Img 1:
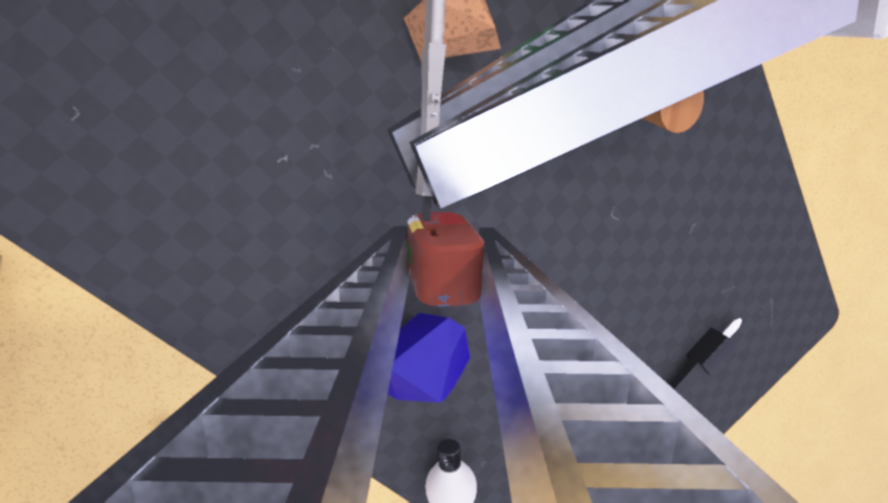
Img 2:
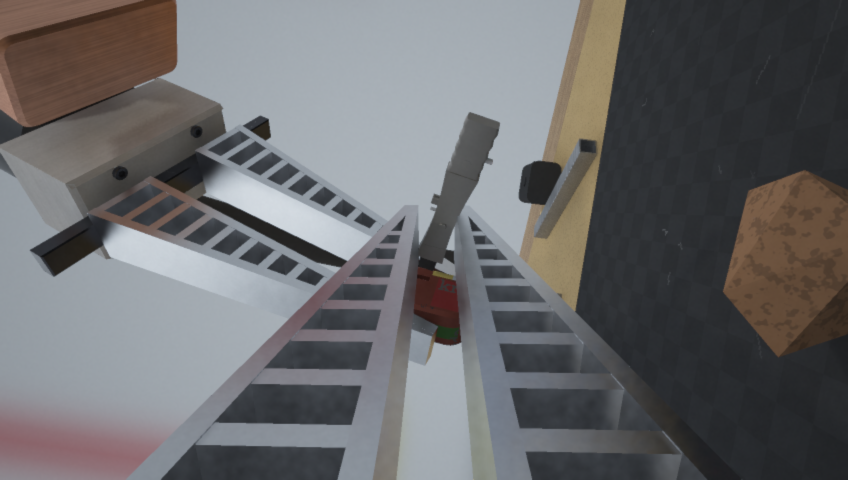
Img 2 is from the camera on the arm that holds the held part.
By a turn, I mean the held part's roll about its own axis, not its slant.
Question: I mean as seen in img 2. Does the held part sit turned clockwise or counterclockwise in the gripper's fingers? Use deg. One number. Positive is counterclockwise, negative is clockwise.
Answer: -12
